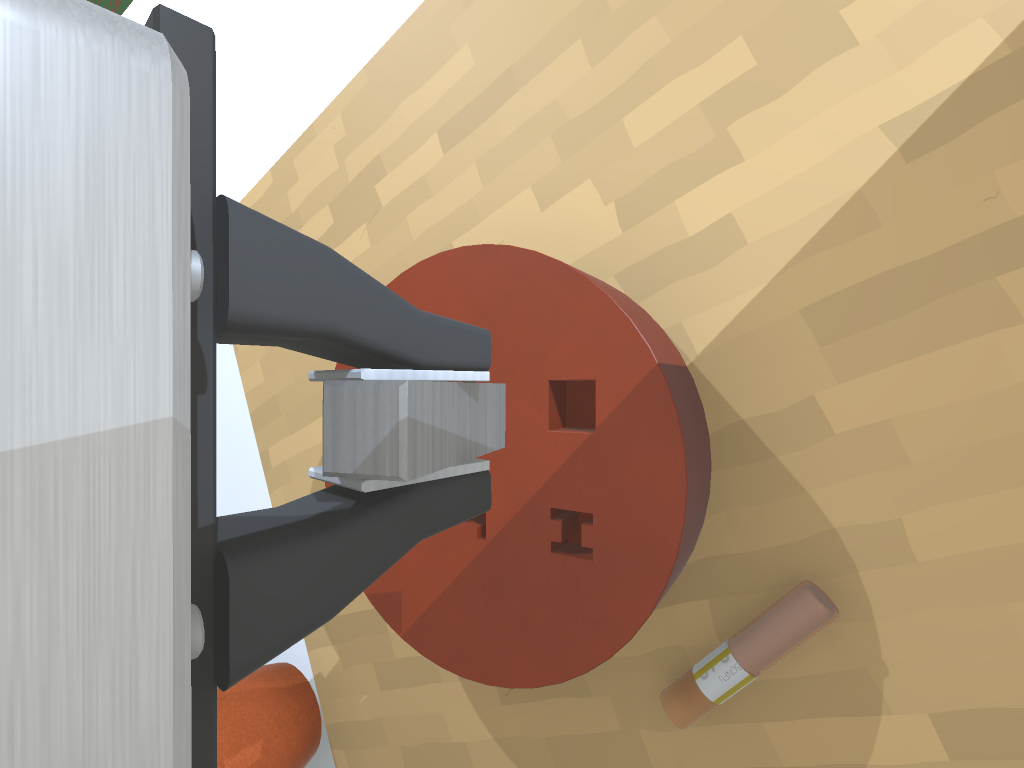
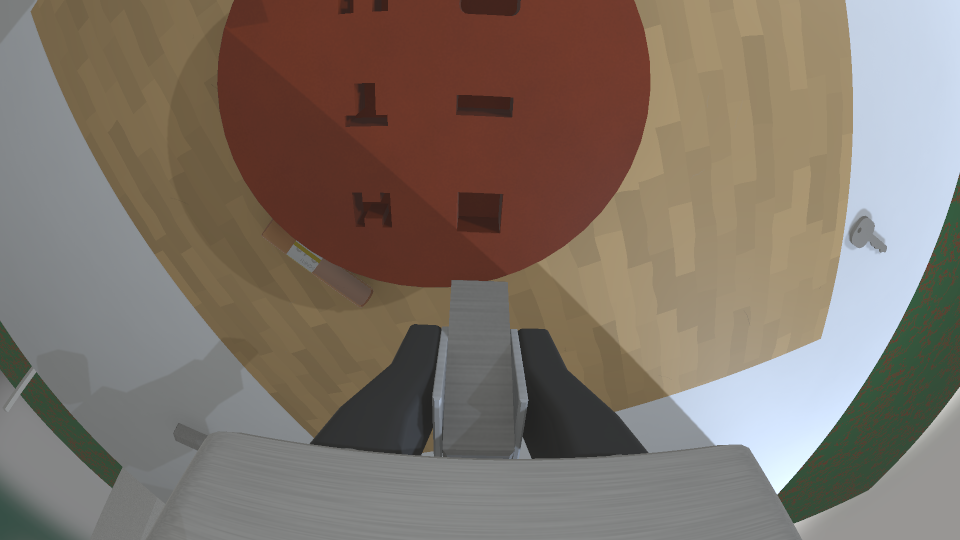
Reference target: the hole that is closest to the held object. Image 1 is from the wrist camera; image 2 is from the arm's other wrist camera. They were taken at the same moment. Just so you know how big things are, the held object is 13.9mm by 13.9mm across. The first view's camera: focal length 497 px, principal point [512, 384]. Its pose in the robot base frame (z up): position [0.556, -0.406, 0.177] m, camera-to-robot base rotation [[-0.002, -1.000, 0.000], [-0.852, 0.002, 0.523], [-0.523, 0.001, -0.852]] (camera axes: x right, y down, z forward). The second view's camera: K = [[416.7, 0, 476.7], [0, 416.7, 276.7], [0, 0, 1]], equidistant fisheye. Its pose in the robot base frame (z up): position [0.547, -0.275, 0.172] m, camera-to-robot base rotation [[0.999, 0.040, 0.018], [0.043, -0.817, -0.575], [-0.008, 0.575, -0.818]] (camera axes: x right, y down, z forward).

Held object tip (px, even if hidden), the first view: [477, 414]
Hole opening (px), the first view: [571, 406]
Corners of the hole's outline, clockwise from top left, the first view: [548, 380], [595, 380], [595, 433], [548, 430]
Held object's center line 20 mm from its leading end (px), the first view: [437, 419]
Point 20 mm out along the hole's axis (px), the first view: [540, 409]
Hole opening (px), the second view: [479, 213]
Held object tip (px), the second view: [478, 295]
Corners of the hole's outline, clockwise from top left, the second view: [457, 192], [502, 194], [499, 233], [456, 231]
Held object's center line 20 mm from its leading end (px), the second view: [477, 363]
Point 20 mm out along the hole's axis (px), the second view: [478, 241]
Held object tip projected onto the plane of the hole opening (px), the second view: [479, 212]
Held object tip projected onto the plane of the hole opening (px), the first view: [569, 406]
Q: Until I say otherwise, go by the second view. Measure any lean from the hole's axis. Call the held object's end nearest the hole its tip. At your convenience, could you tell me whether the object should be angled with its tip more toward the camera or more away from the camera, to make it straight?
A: Away
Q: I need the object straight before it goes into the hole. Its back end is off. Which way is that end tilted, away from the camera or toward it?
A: Away from the camera.
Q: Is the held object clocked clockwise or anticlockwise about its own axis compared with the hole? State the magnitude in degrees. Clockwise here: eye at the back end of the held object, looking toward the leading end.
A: 0 degrees
